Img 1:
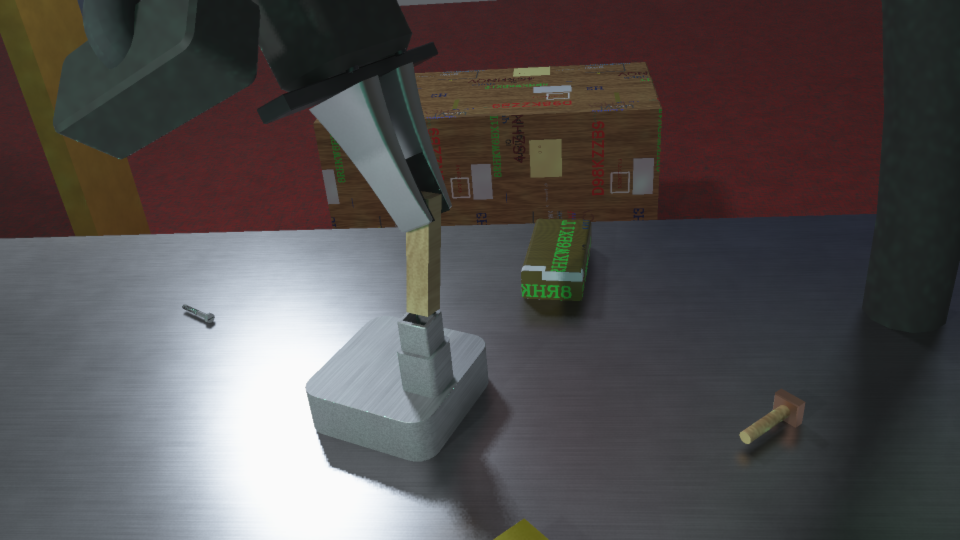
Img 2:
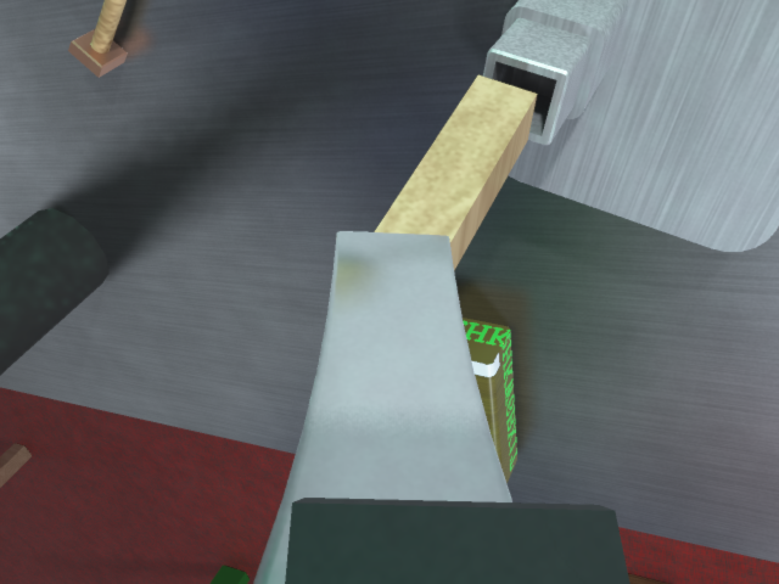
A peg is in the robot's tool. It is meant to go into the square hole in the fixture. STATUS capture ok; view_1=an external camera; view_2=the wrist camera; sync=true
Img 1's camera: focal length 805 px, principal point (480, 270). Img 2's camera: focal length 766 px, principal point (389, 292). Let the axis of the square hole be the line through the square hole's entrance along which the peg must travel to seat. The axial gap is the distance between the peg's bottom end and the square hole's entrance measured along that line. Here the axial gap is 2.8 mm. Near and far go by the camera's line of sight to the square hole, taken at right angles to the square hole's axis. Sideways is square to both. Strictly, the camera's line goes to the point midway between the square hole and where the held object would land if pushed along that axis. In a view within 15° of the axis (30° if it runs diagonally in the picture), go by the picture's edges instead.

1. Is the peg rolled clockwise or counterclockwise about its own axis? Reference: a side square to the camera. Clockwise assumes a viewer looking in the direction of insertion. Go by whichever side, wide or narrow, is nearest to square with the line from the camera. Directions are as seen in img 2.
Counterclockwise
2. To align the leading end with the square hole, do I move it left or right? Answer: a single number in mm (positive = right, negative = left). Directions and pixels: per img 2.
1
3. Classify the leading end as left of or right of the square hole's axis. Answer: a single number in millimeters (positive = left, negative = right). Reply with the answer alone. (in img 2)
1
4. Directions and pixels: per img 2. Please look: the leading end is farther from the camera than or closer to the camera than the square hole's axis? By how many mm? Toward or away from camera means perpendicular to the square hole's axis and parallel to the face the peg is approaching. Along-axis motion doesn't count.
2 mm farther
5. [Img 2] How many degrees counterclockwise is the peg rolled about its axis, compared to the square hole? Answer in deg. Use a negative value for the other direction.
0
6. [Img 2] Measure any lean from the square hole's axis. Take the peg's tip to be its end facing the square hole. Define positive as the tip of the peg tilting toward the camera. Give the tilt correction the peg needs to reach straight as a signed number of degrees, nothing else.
-12
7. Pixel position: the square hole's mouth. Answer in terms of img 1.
(419, 316)
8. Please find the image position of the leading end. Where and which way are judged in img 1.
(423, 310)
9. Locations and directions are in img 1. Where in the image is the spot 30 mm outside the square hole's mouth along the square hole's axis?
(411, 255)
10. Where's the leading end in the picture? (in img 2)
(503, 108)
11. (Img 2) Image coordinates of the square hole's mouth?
(519, 99)
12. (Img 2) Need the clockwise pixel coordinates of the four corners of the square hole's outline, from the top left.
(495, 61), (557, 80), (541, 136), (484, 117)
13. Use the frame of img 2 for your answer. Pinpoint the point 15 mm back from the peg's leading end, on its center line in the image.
(468, 165)
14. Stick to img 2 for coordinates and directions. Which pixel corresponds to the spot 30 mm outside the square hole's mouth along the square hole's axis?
(453, 187)
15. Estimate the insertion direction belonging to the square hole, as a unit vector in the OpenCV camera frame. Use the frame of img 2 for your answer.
[0.43, -0.60, 0.67]
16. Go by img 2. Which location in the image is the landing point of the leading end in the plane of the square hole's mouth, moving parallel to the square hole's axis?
(508, 101)
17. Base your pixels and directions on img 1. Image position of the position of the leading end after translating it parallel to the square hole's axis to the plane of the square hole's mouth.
(423, 315)
